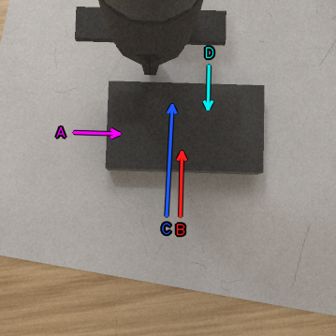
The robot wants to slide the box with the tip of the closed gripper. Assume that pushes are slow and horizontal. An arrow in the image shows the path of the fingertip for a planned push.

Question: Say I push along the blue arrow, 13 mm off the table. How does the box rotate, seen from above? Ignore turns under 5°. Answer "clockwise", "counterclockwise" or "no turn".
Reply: clockwise
